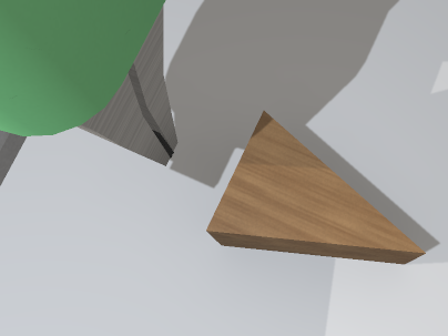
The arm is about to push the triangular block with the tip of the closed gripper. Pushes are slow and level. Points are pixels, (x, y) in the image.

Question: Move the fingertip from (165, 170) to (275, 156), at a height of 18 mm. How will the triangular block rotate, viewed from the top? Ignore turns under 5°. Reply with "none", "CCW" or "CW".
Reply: CW
